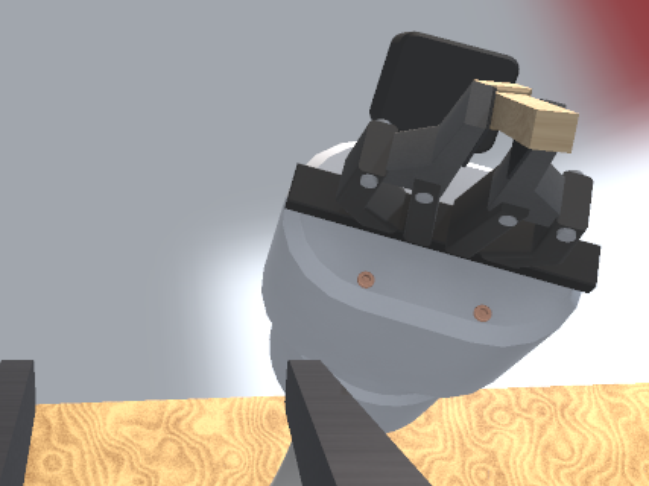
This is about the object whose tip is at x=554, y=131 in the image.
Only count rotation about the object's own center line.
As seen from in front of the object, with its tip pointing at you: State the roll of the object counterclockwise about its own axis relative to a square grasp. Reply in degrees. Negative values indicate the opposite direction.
9
